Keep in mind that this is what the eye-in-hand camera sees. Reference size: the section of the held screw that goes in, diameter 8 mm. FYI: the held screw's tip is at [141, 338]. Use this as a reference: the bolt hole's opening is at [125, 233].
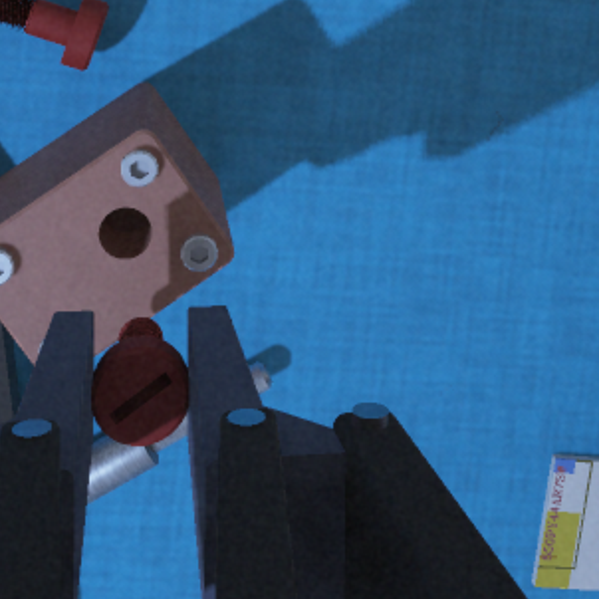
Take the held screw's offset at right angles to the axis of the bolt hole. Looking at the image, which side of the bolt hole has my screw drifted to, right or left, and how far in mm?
Right, 3 mm
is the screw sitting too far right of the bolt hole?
yes
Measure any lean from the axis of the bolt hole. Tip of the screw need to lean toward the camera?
Yes
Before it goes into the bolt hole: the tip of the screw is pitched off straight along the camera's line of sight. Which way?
Away from the lens
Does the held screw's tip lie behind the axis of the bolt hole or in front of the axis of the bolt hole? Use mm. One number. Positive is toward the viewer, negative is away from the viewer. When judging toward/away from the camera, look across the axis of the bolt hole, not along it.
-17
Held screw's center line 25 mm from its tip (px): [140, 393]
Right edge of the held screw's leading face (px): [162, 337]
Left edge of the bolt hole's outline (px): [98, 233]
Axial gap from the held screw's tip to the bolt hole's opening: 7 mm
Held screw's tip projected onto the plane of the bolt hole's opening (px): [141, 321]
